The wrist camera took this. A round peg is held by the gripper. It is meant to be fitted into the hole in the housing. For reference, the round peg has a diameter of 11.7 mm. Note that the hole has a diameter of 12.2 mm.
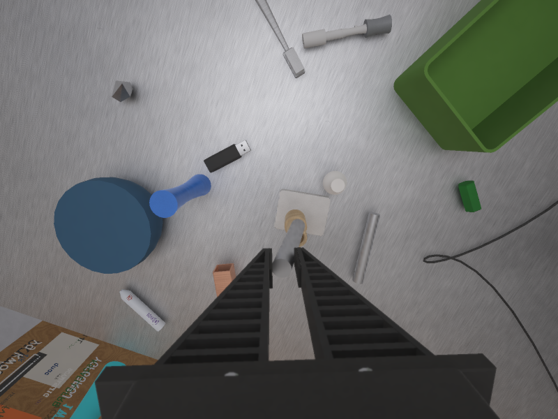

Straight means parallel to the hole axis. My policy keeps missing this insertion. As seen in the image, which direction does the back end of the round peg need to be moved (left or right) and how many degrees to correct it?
Right, 9 degrees
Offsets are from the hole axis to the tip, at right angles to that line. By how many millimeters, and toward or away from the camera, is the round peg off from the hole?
11.6 mm toward the camera.
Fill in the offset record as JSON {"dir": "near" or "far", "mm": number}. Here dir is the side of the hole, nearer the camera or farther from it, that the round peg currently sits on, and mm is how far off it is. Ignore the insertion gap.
{"dir": "near", "mm": 11.6}
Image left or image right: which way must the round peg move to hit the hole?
Image left
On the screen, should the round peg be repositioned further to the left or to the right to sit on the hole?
It should be repositioned further to the left.
